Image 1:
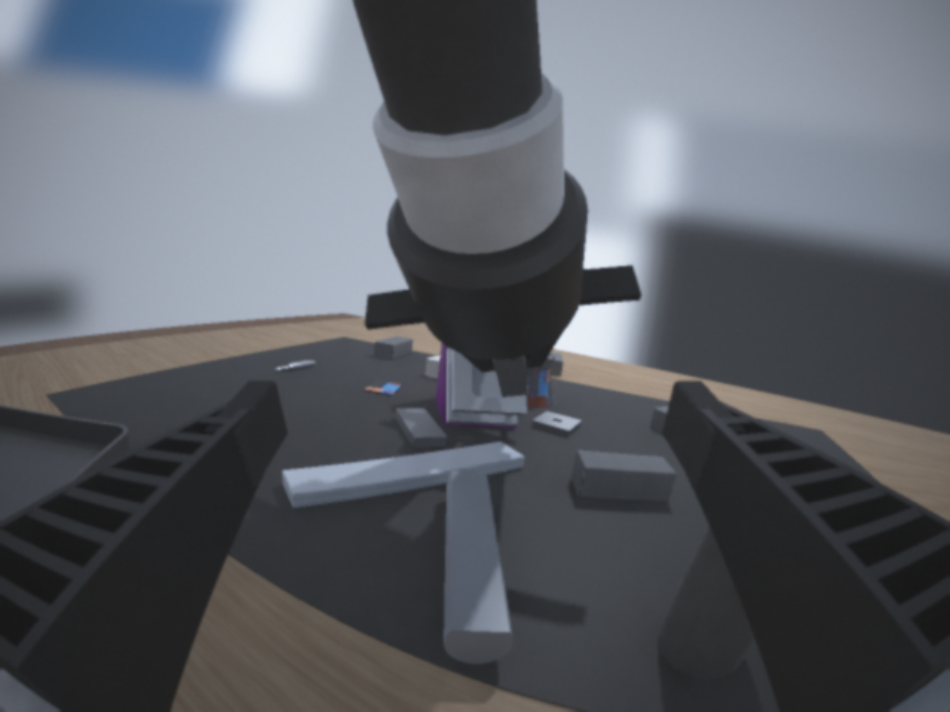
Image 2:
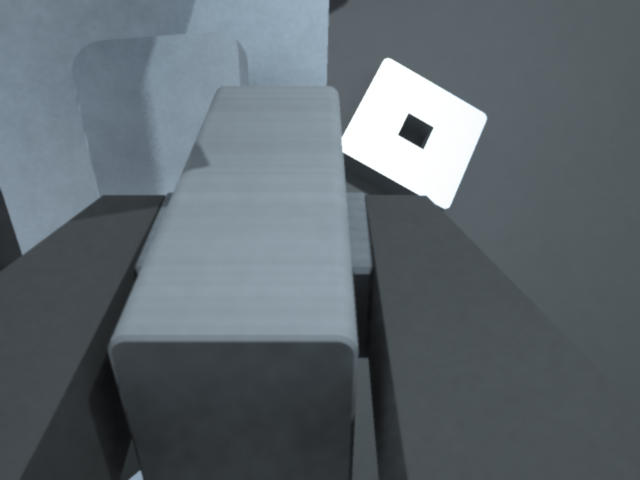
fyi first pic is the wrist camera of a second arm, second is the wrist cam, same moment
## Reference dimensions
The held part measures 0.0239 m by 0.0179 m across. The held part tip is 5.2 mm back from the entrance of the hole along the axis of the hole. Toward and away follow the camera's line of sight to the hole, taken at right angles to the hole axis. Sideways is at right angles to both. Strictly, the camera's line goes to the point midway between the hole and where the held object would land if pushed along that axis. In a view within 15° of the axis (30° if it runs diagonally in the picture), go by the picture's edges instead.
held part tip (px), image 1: (513, 379)
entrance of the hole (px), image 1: (489, 376)
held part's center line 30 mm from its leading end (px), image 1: (510, 359)
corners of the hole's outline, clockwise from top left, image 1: (471, 355), (505, 358), (508, 398), (472, 396)
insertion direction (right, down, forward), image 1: [-0.21, 0.46, 0.86]
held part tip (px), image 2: (279, 160)
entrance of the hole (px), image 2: (172, 138)
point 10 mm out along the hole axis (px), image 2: (184, 167)
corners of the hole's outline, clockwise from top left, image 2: (64, 43), (246, 29), (255, 211), (106, 236)
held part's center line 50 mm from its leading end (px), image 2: (246, 424)
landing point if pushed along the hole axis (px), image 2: (270, 147)
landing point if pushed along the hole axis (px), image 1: (511, 383)
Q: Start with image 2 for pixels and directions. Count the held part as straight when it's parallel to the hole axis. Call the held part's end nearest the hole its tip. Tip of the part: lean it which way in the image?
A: Left
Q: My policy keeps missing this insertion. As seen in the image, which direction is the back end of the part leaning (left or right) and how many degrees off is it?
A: Left, 19 degrees
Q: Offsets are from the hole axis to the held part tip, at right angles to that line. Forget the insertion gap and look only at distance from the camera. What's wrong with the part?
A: Too far from the camera.
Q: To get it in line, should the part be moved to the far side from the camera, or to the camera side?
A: To the camera side, 9.0 mm.
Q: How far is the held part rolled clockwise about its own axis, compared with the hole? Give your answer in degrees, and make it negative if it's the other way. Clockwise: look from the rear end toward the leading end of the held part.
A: -1
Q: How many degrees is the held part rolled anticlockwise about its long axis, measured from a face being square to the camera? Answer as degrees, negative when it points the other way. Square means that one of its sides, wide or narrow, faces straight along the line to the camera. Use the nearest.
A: 9
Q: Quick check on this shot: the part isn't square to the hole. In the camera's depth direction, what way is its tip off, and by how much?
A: Away from the camera, 9°
